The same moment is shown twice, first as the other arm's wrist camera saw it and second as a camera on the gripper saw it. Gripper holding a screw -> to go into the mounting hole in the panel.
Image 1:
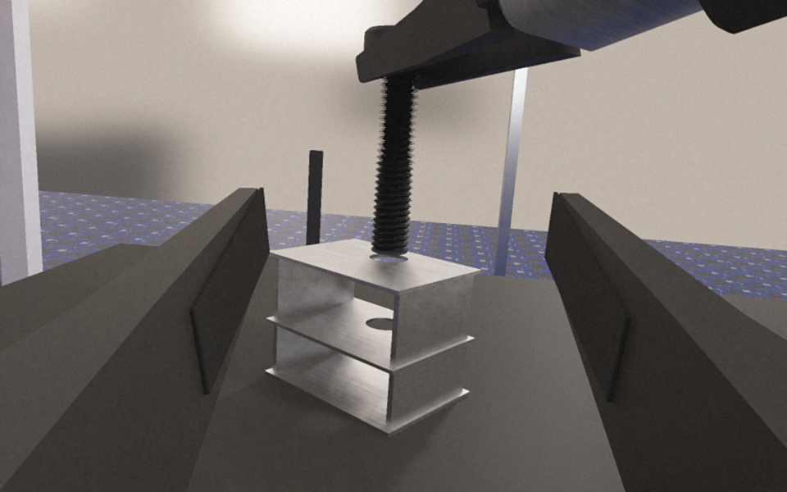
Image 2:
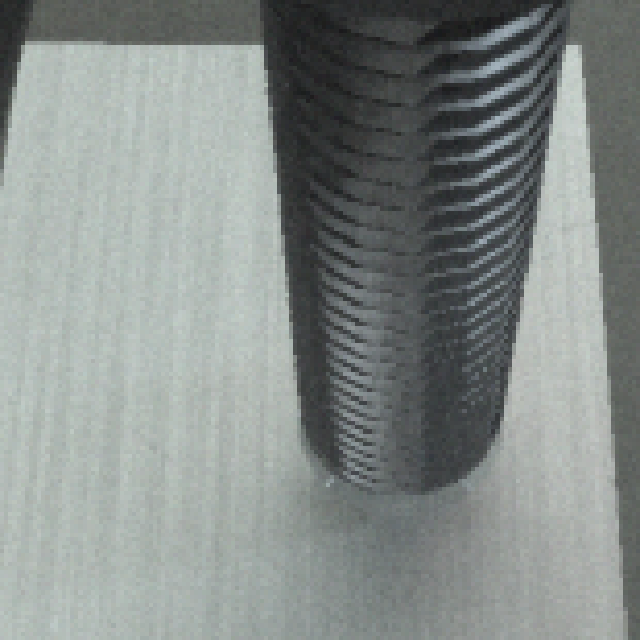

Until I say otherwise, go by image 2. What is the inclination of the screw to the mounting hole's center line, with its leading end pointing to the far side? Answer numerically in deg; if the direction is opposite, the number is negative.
0

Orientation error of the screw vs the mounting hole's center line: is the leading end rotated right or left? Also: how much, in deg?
0°

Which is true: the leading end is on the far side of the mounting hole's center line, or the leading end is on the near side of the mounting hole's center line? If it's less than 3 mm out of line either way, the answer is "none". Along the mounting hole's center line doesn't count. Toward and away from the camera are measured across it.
none
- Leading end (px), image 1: [389, 251]
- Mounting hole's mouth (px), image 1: [388, 257]
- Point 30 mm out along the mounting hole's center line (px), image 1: [392, 200]
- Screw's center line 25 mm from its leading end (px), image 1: [392, 203]
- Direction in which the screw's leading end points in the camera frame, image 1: [-0.07, 0.98, 0.20]
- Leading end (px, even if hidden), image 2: [402, 407]
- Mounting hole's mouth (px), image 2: [401, 420]
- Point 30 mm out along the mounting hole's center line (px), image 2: [406, 292]
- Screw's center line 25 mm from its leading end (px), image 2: [405, 300]
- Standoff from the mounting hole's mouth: 3.5 mm
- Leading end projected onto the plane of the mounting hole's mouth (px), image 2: [401, 420]
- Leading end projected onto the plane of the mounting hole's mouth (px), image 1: [388, 257]

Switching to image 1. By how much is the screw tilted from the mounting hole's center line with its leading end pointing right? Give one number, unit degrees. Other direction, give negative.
0
